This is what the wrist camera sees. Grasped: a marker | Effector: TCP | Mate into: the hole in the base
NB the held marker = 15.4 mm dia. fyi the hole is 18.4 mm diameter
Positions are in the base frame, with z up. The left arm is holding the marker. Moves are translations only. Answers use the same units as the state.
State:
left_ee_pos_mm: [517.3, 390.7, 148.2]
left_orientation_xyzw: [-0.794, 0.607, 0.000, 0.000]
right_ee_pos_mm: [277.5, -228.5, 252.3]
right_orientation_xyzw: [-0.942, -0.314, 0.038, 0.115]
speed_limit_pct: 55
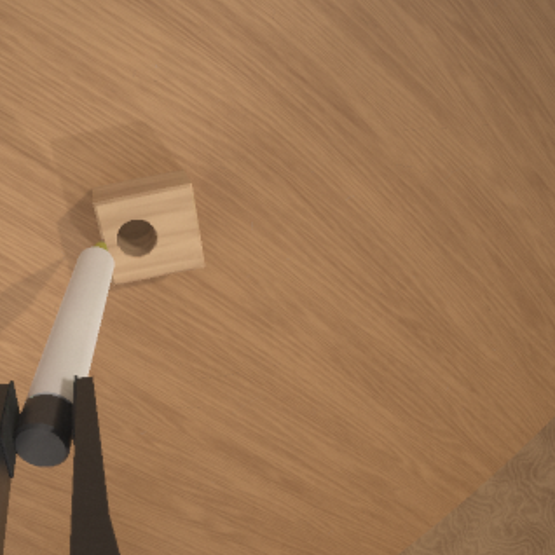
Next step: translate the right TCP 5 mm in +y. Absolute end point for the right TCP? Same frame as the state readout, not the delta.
[277.5, -223.5, 252.3]
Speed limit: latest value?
55%
